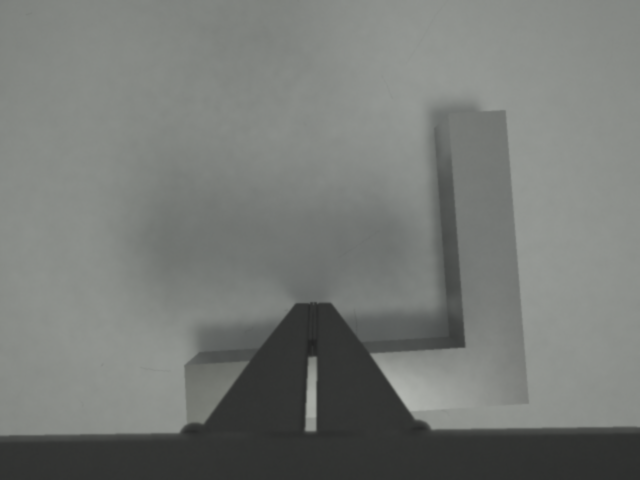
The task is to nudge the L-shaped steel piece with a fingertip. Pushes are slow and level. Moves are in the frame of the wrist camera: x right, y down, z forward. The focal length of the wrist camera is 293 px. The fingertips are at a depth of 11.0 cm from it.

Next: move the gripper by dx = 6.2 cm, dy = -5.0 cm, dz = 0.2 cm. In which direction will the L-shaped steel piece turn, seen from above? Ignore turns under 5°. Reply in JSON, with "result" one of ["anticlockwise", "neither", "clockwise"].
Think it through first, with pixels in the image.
The push goes from (313, 309) to (476, 176).
In the image, it goes mostly right.
The center of mass is at (404, 315).
The push's line passes above the center of mass.
Pushing right, above the center of mass, turns it clockwise.
Answer: {"result": "clockwise"}

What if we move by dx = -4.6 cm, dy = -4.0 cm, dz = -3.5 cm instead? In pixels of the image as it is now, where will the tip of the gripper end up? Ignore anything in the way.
(128, 185)

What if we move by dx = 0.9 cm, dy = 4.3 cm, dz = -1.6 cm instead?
(339, 454)
